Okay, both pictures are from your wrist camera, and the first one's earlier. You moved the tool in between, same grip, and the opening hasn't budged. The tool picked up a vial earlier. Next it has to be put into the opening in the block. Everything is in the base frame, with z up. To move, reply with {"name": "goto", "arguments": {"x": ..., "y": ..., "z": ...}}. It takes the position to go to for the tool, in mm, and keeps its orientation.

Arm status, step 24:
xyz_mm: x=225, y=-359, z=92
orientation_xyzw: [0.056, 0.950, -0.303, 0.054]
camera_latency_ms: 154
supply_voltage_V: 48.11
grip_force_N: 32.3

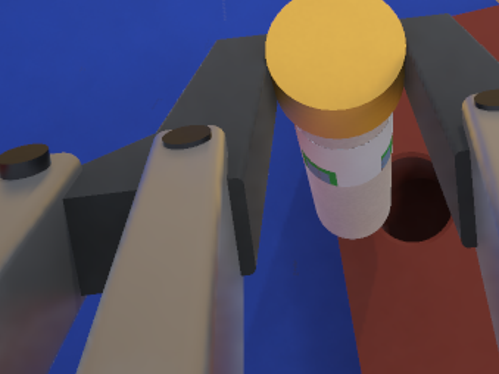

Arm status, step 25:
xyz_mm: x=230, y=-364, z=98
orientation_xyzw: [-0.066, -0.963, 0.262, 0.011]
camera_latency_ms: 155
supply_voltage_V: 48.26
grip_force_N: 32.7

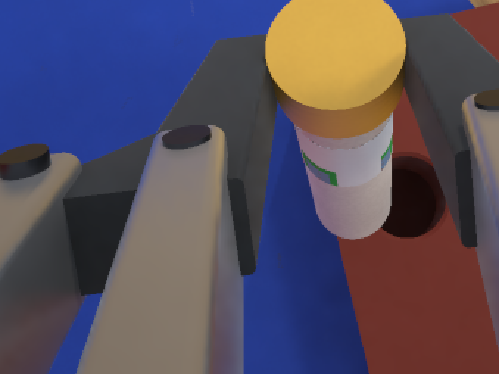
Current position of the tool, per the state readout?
x=230, y=-364, z=98
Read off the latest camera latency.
155 ms
